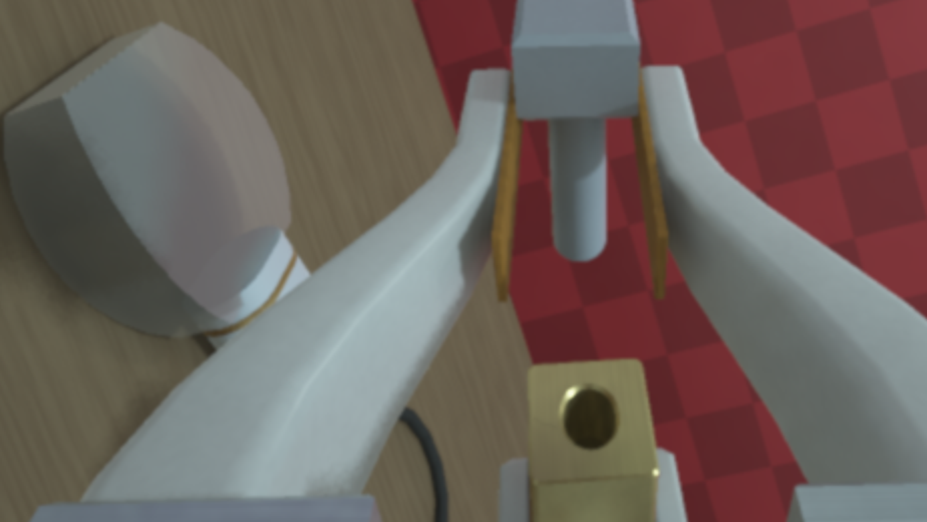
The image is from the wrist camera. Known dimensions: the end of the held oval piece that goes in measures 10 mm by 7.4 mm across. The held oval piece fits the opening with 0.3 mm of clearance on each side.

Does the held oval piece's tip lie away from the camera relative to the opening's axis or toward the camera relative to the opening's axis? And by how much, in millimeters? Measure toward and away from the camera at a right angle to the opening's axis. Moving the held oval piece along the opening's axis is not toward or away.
Away, 10.6 mm

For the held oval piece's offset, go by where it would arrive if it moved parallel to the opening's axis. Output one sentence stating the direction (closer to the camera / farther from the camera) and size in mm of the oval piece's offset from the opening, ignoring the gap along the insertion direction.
The oval piece is 10.6 mm farther from the camera.

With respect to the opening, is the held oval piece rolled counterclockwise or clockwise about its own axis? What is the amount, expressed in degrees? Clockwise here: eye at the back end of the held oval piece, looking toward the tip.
Clockwise, 3°

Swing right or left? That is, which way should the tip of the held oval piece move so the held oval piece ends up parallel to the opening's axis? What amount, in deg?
0°

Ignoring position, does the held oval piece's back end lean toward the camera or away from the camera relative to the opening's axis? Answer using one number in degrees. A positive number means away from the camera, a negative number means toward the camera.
0

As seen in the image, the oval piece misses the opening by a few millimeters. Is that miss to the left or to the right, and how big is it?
To the left, 1.0 mm

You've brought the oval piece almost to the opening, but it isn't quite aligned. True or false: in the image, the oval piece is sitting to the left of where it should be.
True

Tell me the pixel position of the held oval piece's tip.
[579, 237]

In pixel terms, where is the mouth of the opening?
[589, 415]

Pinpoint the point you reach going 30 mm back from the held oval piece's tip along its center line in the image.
[575, 44]

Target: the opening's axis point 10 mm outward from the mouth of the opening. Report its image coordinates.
[588, 370]

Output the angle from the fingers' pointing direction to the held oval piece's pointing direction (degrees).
90°

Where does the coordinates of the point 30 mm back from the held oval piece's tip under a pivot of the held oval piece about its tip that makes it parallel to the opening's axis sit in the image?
[575, 44]

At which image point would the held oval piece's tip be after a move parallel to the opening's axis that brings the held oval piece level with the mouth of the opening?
[582, 358]
